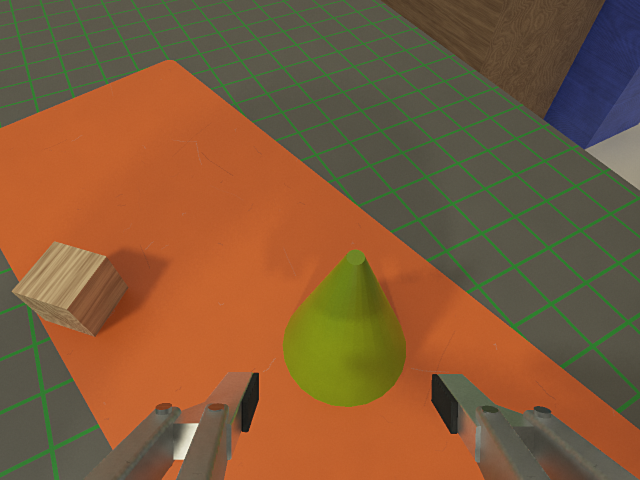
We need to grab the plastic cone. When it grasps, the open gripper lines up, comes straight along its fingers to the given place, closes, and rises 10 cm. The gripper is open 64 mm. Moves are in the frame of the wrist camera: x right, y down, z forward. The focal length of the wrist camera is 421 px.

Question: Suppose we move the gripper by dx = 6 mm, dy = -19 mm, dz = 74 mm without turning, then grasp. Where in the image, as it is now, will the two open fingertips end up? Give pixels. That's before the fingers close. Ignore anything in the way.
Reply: [289, 304] and [406, 306]

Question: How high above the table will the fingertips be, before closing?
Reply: 45 mm

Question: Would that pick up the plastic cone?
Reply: Yes
